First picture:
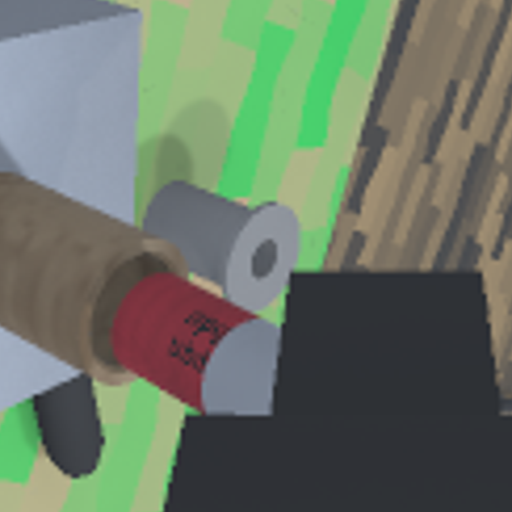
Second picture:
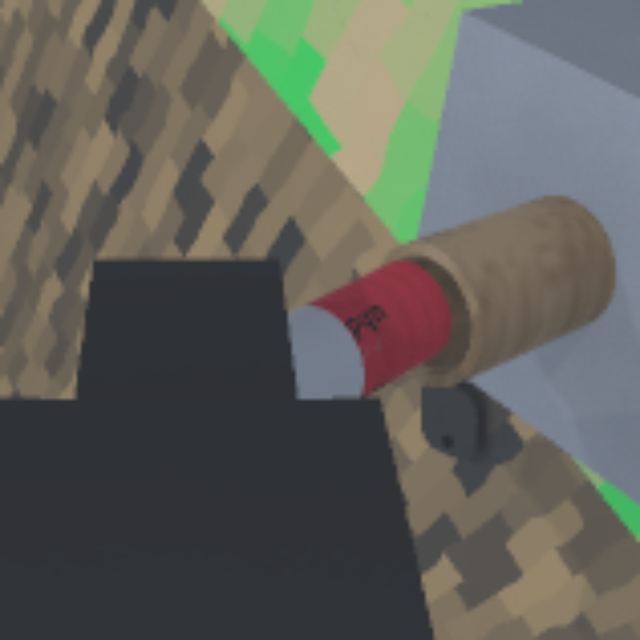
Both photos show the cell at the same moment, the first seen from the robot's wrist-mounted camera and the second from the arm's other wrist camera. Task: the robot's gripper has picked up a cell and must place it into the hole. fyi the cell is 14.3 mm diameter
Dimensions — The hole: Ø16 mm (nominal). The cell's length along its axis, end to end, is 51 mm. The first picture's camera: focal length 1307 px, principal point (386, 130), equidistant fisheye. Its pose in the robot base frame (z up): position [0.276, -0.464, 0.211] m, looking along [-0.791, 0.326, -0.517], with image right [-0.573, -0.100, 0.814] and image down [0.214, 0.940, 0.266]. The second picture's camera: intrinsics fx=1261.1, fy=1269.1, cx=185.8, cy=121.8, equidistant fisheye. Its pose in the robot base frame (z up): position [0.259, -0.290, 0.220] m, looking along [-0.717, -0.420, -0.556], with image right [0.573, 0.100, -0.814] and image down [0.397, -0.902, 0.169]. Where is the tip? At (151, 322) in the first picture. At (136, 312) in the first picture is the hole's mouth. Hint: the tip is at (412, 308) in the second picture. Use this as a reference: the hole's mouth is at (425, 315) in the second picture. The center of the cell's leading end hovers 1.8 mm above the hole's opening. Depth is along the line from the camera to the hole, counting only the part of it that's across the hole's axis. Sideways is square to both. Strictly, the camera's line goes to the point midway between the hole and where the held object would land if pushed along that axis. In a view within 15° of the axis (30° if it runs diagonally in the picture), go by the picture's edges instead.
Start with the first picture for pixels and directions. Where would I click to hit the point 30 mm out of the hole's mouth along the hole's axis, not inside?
(313, 398)
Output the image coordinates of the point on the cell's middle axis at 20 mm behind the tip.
(254, 378)
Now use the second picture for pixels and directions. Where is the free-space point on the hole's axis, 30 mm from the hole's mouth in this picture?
(256, 379)
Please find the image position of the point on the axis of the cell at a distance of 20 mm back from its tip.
(313, 363)
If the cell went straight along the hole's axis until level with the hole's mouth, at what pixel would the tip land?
(421, 305)
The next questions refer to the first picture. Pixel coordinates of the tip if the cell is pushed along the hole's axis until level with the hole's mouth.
(142, 317)
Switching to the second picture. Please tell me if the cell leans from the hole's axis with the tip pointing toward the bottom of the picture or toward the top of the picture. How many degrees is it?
Up, 6°
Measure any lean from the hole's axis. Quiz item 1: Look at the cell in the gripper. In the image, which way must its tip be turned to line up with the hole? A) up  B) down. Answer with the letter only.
B
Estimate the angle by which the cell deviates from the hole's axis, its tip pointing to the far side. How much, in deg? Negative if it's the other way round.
3
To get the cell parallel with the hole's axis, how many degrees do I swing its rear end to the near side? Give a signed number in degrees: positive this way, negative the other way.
-3
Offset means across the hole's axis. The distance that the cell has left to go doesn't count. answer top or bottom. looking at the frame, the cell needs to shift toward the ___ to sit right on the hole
bottom
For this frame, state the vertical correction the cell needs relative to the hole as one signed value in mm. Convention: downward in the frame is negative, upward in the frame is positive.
-1.6 mm
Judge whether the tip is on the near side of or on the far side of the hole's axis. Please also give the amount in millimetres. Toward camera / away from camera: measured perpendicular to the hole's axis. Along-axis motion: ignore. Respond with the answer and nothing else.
Far side, 0.1 mm
